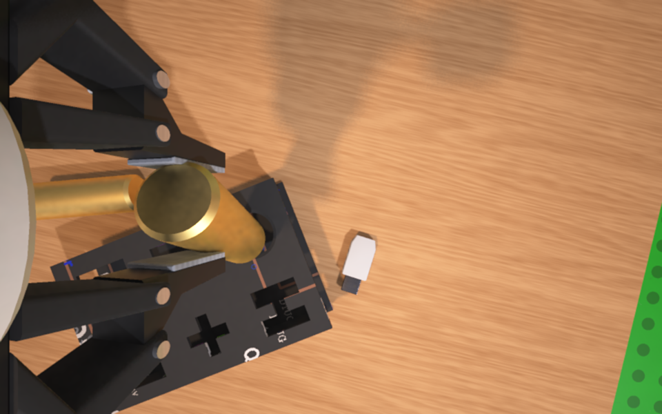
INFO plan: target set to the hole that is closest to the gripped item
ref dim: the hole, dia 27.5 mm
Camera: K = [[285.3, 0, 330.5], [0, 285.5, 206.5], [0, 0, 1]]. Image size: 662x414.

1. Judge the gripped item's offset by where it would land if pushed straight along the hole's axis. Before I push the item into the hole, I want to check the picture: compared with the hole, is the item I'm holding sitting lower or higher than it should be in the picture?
lower
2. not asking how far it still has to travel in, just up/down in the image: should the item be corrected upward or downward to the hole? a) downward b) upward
b
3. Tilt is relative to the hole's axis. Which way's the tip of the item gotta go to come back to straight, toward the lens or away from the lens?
Toward
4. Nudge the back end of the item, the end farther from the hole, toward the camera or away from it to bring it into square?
Away from it
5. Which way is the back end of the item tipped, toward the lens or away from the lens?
Toward the lens
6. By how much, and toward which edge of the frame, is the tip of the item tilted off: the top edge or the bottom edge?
14° toward the bottom edge
